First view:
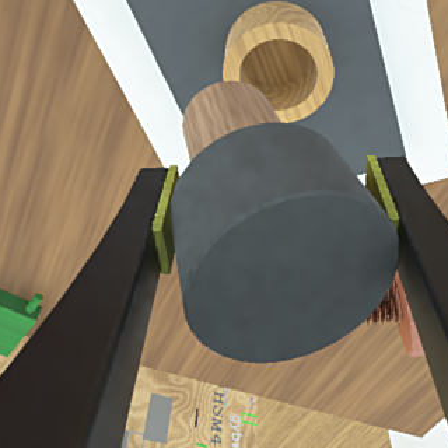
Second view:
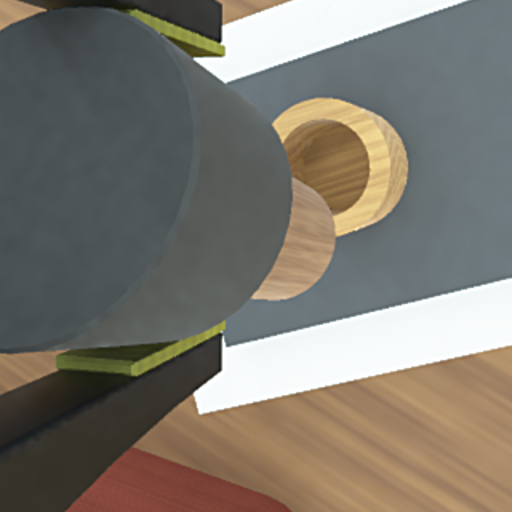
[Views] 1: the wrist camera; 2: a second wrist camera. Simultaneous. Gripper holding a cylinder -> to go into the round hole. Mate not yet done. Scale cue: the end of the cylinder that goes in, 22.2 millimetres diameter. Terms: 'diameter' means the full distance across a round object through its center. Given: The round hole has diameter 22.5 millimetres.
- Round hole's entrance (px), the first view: [278, 76]
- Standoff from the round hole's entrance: 22.3 mm
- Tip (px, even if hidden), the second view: [283, 240]
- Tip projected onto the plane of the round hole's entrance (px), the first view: [230, 79]
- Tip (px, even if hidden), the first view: [226, 119]
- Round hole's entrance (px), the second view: [322, 167]
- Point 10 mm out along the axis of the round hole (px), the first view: [279, 92]
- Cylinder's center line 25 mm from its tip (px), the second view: [210, 218]
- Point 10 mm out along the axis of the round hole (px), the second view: [305, 167]
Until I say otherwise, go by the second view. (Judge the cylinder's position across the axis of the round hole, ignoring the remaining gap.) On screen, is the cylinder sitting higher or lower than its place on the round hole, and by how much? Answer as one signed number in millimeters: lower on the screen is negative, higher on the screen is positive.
-13.6 mm
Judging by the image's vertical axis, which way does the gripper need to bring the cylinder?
Up
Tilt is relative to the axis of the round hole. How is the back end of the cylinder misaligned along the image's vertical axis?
Tilted up
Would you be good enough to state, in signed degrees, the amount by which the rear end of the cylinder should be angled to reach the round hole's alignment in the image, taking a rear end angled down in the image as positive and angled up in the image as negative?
+14°
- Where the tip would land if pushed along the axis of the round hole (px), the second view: [324, 227]
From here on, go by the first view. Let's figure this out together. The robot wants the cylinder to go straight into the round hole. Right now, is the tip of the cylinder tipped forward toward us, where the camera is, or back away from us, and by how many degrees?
Back away from us, 2 degrees.
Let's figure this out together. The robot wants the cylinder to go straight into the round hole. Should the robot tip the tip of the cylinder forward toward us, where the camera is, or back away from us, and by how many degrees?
Forward toward us, 2 degrees.
